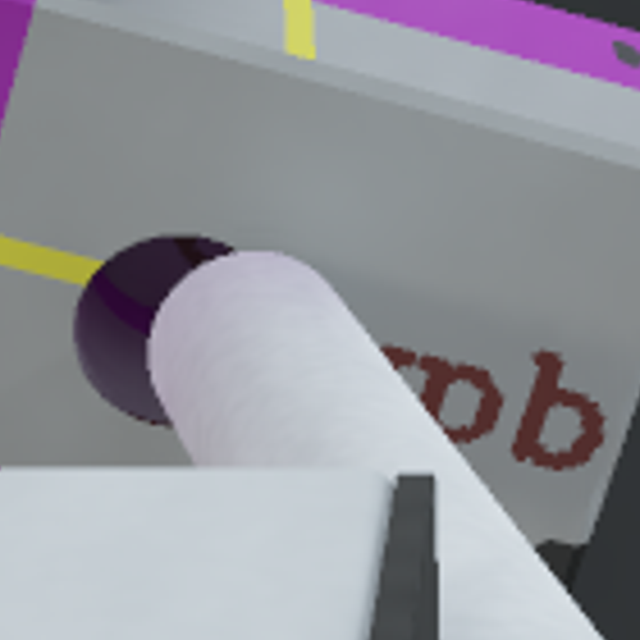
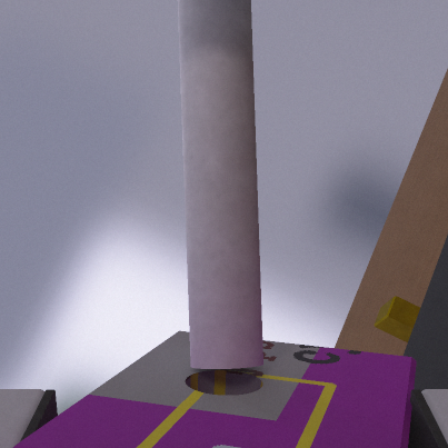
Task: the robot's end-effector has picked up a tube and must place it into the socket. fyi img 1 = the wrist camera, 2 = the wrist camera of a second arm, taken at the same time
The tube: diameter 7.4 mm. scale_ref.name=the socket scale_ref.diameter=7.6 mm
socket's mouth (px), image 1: x=179, y=331
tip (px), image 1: x=249, y=348
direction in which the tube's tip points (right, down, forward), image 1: [-0.31, -0.24, 0.92]
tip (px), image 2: x=227, y=365
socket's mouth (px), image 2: x=224, y=382
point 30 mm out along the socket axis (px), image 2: x=237, y=61
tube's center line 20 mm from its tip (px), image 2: x=220, y=167
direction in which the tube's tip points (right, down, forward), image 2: [0.03, 1.00, 0.02]
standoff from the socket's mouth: 0.0009 m
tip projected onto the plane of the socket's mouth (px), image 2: x=226, y=374
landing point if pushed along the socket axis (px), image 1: x=249, y=337
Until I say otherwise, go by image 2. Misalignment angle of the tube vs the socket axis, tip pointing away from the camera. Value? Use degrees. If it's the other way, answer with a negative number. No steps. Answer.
-12
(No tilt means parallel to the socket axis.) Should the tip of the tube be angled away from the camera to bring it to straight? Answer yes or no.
yes
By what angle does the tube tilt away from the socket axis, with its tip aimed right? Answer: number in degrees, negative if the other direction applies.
+4
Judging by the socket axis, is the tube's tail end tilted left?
yes
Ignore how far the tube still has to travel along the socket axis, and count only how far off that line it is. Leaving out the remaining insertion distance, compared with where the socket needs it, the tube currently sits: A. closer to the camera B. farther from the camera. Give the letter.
B
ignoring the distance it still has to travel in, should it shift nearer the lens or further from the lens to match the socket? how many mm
nearer the lens, 2.5 mm
